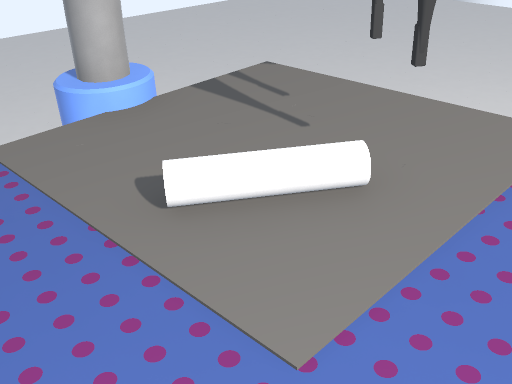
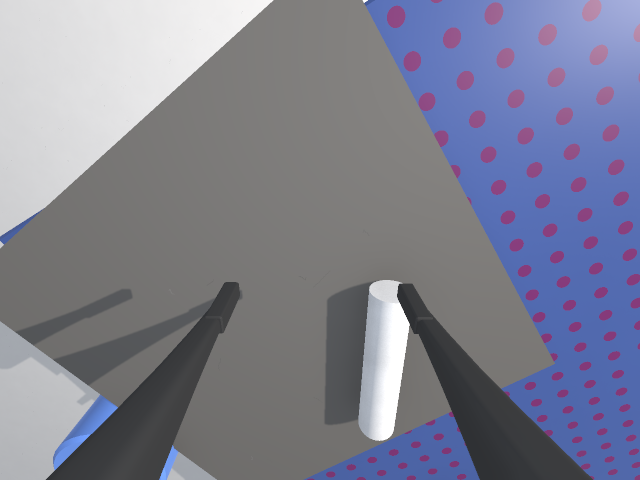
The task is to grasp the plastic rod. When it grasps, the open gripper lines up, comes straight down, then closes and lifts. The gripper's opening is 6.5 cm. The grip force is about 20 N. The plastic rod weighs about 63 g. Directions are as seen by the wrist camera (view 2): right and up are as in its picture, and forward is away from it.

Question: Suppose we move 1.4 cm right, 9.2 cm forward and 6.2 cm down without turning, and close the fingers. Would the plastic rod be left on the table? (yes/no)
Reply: yes

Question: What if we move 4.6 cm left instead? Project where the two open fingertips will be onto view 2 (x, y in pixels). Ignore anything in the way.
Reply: (127, 289) and (286, 290)

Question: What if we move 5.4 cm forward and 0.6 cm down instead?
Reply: (264, 283) and (373, 284)

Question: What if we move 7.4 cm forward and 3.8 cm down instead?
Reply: (270, 327) and (367, 327)

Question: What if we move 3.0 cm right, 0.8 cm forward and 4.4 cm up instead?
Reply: (313, 186) and (461, 188)

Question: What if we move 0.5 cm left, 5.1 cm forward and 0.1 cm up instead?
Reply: (255, 273) and (366, 274)

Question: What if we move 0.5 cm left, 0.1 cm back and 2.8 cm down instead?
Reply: (227, 359) and (386, 359)
